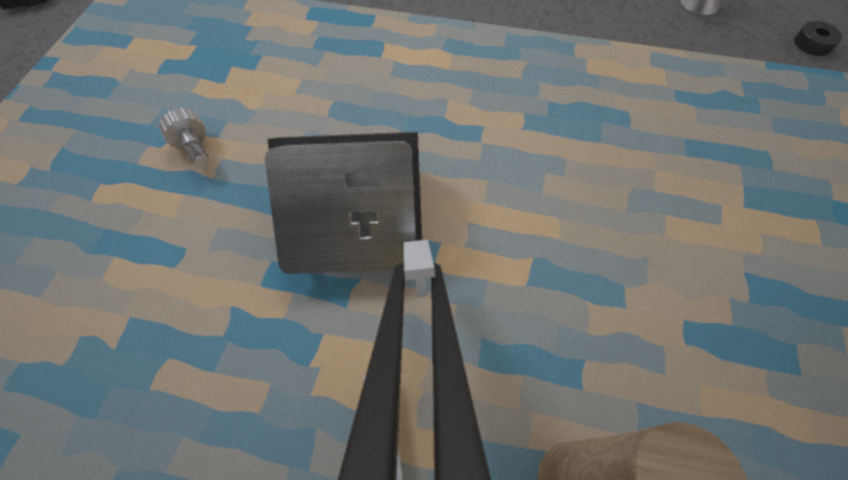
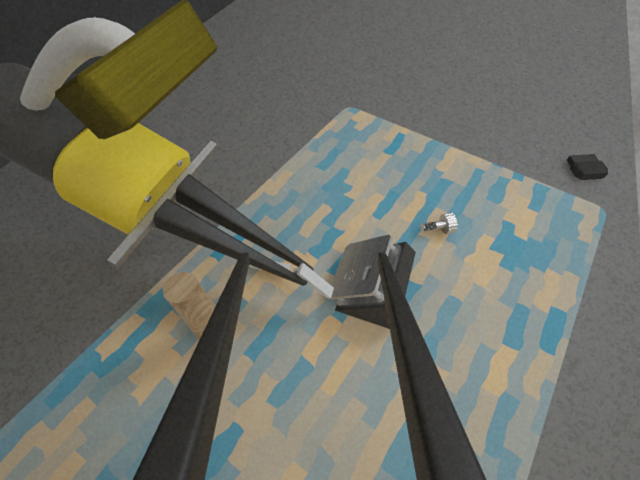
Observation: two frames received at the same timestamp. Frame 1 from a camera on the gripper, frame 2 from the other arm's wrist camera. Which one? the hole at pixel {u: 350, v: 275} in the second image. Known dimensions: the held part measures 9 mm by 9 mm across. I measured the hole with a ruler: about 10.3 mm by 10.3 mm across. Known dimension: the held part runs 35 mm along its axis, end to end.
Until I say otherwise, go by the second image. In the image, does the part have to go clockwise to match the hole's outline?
Yes.
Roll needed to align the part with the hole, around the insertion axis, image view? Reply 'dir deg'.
cw 4
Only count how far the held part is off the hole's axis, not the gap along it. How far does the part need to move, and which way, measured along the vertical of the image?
22.3 mm toward the top
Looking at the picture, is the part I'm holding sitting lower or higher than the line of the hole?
lower
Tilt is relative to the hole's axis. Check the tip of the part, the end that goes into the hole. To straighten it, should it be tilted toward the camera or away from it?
Toward the camera
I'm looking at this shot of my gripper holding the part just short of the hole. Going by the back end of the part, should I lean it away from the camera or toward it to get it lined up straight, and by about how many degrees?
Away from the camera, 2°
